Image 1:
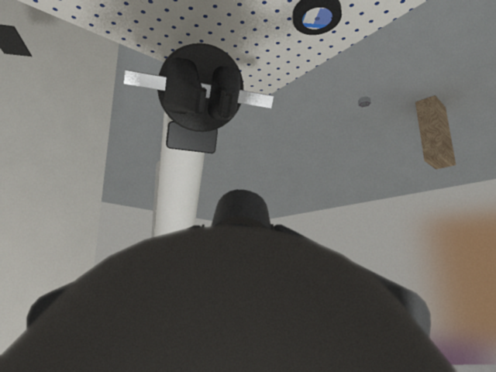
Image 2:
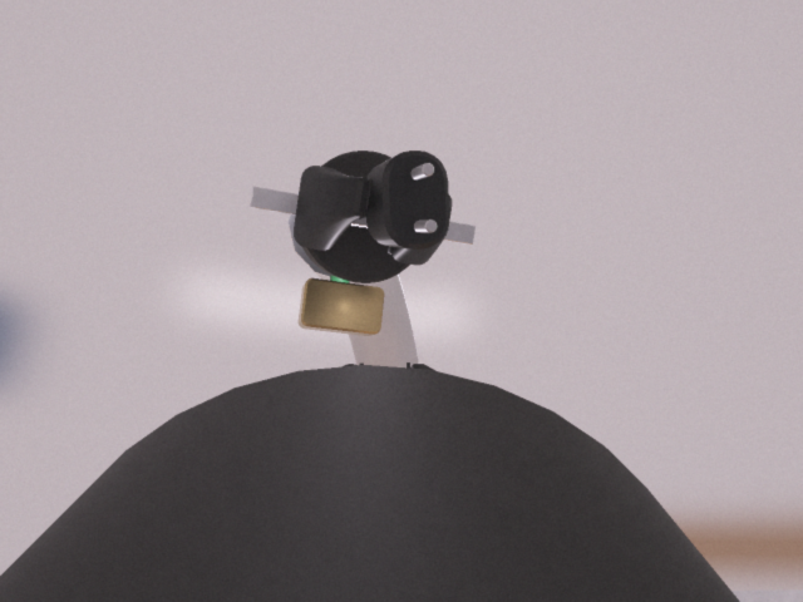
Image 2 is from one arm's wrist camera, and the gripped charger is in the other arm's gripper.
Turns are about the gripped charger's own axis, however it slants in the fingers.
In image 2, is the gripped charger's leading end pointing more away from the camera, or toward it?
Toward

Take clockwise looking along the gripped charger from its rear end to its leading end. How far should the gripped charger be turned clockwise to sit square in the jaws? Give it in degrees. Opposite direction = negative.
-13

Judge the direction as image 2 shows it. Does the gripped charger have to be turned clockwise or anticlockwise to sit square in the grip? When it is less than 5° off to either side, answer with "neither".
Clockwise

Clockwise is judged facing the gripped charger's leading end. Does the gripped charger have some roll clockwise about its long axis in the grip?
No

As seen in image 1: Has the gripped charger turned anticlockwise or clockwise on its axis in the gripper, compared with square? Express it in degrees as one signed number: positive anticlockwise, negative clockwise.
-13
